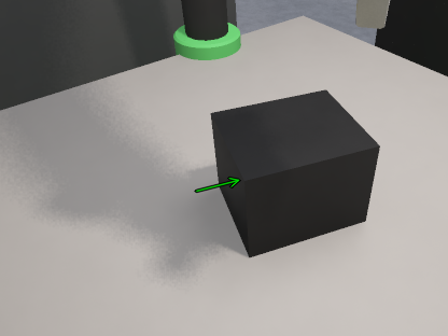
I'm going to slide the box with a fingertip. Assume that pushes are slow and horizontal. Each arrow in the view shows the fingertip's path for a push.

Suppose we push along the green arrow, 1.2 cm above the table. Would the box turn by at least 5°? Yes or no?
Yes

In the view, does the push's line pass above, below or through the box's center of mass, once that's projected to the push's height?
Above it

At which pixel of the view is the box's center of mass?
(290, 168)

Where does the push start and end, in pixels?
From (196, 191) to (238, 180)
